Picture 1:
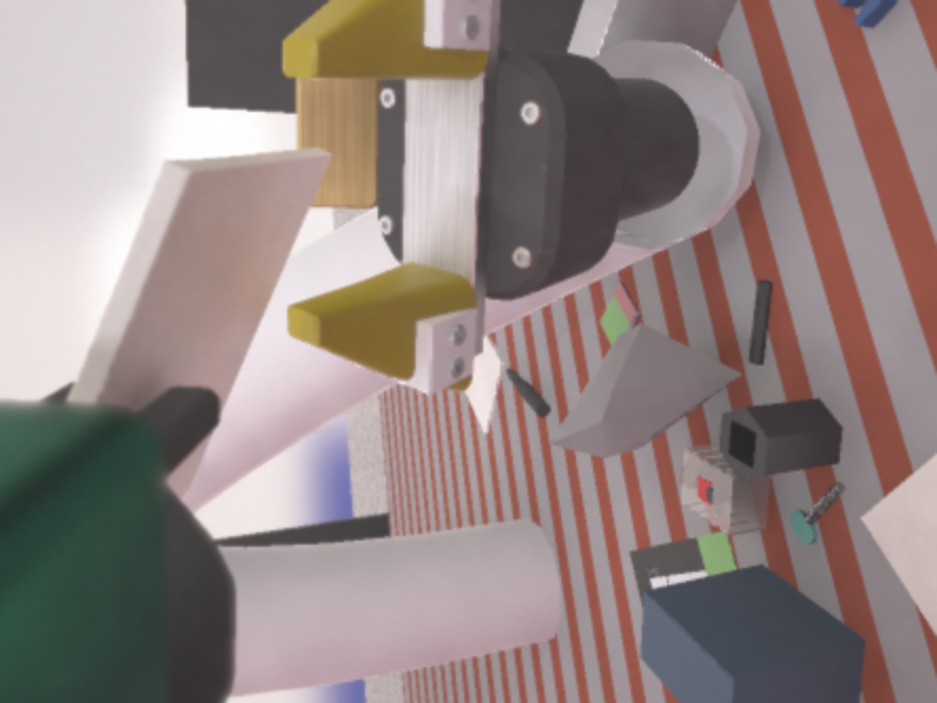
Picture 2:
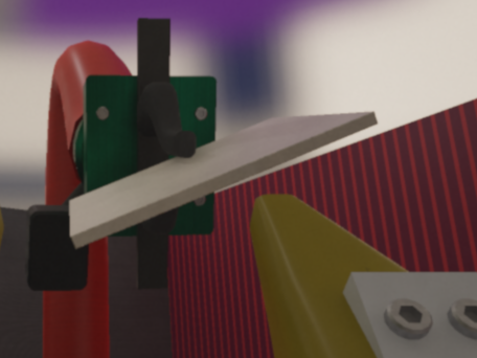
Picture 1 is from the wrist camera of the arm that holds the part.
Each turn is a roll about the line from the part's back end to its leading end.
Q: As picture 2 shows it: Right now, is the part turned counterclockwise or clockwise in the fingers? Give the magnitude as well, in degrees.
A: Counterclockwise, 22°
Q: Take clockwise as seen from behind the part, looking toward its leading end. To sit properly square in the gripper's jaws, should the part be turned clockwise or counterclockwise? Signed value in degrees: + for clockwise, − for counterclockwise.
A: -22
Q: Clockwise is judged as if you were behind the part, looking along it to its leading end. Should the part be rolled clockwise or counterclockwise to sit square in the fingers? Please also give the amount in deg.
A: Counterclockwise, 22°
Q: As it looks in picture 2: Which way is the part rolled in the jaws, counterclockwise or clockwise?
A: Counterclockwise
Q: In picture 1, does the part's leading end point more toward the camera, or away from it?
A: Away
